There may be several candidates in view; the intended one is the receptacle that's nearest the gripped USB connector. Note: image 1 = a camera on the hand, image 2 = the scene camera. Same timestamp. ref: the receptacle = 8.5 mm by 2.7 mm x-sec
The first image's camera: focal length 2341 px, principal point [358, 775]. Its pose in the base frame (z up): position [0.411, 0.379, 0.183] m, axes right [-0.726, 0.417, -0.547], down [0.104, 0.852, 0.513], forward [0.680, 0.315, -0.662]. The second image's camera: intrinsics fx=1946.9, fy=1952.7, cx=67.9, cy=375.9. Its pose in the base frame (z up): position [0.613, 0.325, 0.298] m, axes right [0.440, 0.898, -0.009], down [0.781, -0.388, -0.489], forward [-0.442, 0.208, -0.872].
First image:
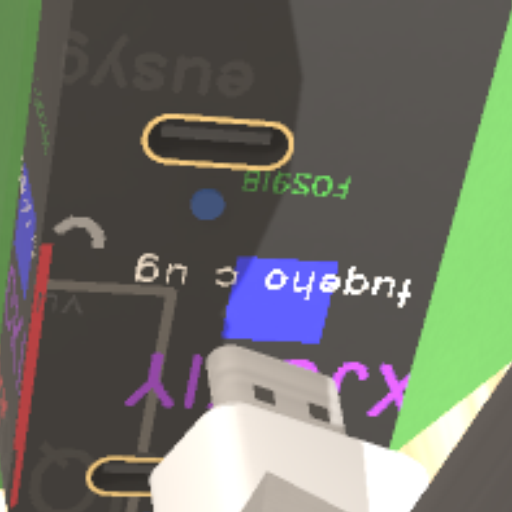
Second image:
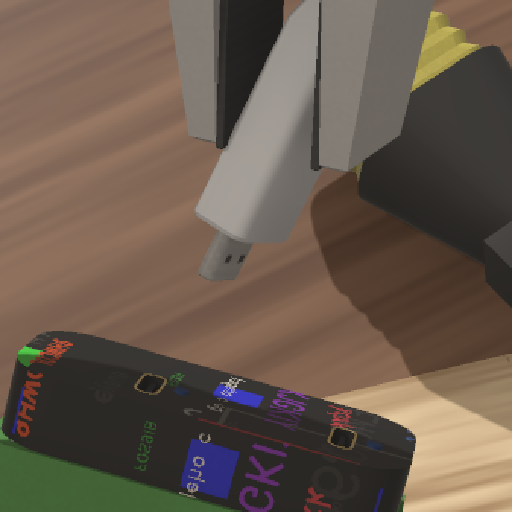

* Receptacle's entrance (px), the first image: [218, 142]
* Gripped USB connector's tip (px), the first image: [271, 371]
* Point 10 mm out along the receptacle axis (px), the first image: [246, 240]
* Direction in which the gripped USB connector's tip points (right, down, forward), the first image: [-0.15, -0.86, 0.49]
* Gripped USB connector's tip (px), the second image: [215, 276]
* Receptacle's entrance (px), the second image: [150, 384]
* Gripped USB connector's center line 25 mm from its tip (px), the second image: [302, 100]
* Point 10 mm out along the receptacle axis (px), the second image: [168, 311]
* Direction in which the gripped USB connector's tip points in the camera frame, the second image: [-0.41, 0.86, 0.31]
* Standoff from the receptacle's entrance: 1.57 cm
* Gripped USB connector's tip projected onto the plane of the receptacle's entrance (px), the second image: [187, 391]
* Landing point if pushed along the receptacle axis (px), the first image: [226, 212]

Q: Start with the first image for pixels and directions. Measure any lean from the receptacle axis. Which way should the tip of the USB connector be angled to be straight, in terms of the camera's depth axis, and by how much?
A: Away from the camera, 11.0°

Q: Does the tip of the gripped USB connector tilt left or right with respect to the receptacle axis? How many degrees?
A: Right, 4.7 degrees

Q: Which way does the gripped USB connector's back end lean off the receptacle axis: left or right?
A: Left

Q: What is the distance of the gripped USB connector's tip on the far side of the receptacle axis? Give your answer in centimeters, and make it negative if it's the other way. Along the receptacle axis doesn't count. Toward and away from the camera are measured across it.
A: 0.49

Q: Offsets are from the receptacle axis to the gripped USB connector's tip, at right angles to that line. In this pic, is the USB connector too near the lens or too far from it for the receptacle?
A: Too far

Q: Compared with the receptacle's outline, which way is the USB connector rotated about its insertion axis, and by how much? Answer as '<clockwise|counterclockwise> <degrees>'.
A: clockwise 20.7

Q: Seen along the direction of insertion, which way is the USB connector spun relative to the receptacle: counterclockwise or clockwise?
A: It's spun clockwise.

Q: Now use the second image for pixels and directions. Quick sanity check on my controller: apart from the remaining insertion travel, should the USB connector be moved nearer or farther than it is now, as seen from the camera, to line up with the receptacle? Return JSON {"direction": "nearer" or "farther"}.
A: {"direction": "nearer"}

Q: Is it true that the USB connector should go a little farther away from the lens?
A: No
